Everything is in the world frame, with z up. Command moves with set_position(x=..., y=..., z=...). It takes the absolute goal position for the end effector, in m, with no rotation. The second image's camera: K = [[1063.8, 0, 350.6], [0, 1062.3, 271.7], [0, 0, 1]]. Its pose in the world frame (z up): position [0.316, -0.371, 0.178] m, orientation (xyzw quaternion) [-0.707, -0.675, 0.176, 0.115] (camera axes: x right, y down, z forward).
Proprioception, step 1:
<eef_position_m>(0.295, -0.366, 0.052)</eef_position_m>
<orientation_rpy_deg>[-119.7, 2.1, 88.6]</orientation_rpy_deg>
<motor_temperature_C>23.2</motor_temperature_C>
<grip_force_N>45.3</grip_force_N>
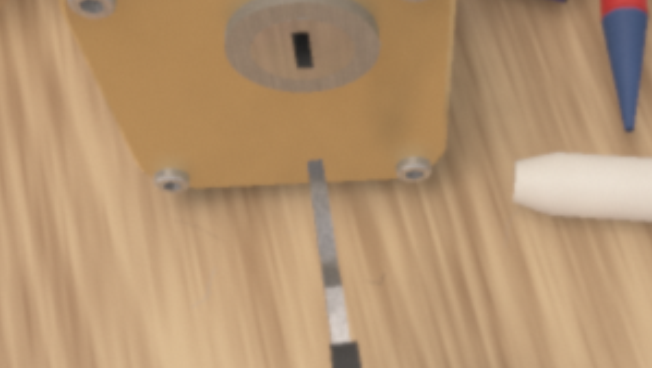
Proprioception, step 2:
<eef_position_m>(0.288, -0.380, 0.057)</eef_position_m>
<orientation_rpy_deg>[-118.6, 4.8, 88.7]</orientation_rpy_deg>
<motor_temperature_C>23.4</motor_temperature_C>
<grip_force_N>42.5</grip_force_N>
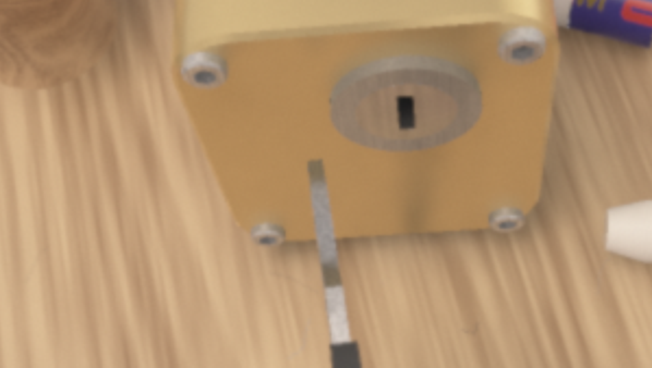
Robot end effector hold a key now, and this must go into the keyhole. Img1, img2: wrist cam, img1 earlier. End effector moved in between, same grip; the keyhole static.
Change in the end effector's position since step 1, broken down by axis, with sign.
(-0.007, -0.014, 0.005)

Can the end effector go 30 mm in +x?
set_position(x=0.318, y=-0.380, z=0.057)

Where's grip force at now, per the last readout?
42.5 N
